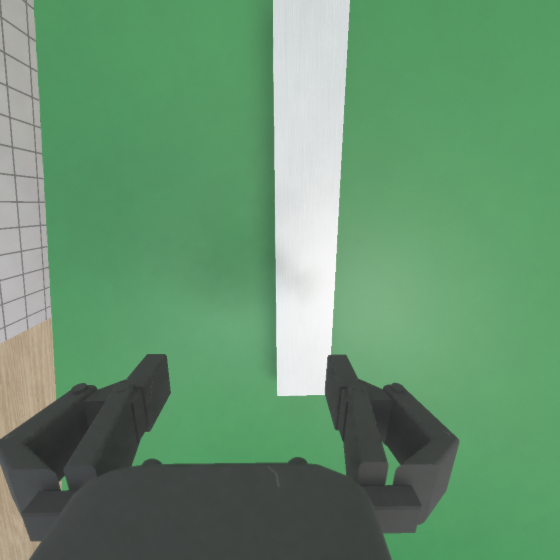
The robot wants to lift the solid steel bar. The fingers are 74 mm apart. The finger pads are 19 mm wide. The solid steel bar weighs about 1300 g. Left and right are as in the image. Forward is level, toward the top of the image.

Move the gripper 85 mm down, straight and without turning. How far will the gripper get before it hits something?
About 58 mm

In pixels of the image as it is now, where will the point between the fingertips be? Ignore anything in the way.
[257, 306]

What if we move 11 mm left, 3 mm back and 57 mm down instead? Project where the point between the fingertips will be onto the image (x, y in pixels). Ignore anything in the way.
[239, 326]

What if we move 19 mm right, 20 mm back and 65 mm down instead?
[281, 342]

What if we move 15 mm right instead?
[280, 374]

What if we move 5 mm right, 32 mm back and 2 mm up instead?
[260, 432]

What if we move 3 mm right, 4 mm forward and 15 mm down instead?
[255, 350]

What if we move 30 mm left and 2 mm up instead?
[184, 378]

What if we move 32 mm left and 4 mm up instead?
[177, 380]

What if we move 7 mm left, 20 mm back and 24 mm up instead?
[227, 453]
